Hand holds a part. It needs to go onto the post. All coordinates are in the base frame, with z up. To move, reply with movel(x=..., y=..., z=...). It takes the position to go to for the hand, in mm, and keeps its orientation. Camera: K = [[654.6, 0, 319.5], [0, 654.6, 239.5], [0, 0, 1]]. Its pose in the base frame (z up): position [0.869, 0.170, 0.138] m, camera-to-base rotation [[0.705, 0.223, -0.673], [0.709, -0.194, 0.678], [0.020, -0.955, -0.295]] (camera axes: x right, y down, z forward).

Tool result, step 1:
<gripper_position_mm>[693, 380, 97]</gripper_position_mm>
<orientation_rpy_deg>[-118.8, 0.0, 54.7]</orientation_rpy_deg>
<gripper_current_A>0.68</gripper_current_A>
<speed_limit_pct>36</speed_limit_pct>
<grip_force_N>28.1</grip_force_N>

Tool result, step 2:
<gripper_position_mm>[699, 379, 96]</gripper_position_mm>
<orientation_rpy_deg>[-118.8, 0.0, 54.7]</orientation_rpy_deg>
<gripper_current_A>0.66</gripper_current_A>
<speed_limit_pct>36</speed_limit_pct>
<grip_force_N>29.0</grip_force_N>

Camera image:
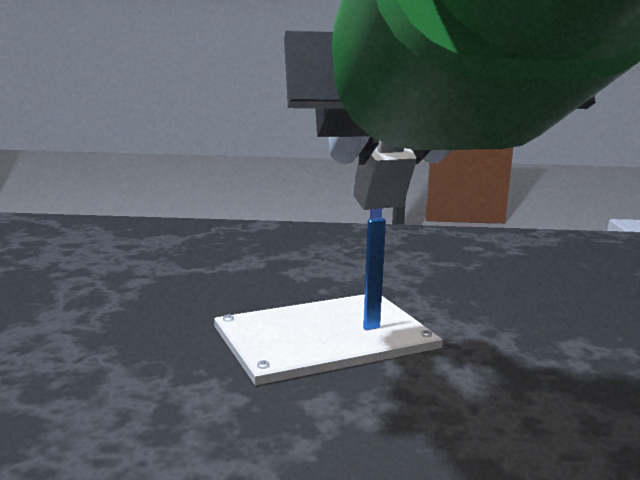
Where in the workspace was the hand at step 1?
[693, 380, 97]

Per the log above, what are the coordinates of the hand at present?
[699, 379, 96]

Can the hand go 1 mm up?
movel(x=699, y=379, z=97)
